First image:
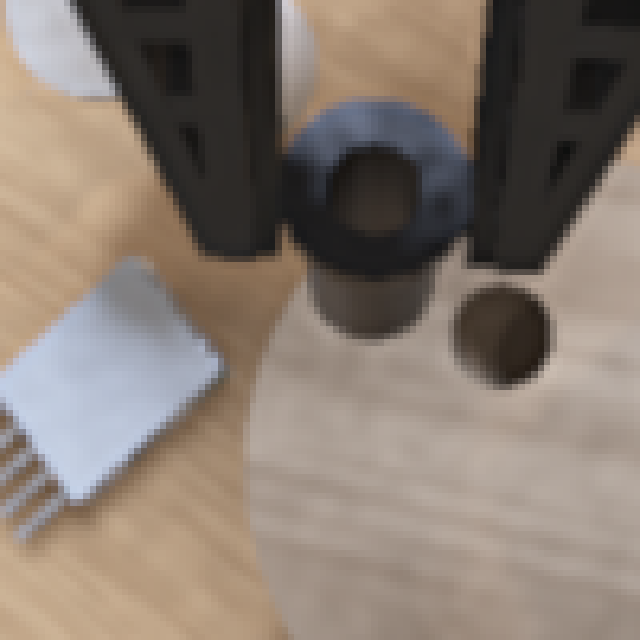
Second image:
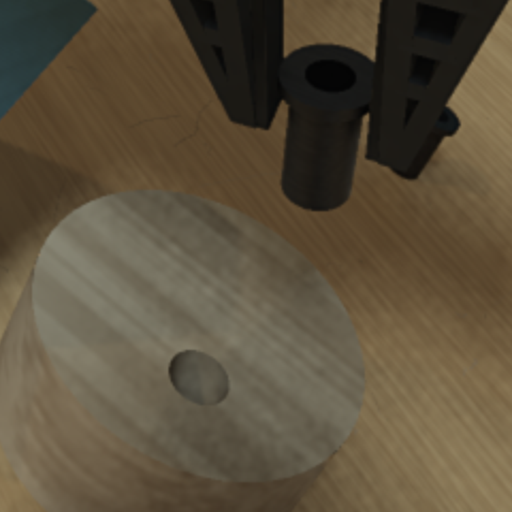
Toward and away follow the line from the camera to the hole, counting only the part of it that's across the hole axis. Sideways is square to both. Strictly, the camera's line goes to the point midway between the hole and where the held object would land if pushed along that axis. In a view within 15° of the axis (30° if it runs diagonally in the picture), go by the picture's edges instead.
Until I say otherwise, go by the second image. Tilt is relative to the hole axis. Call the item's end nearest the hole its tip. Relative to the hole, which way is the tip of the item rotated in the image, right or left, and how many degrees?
Right, 17 degrees

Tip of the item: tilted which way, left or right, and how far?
17° to the right

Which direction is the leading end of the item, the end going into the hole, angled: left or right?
right

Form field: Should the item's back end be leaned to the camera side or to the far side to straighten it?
The back end should be leaned 13° to the far side.

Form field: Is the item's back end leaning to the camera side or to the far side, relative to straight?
The back end leans 13° to the camera side.
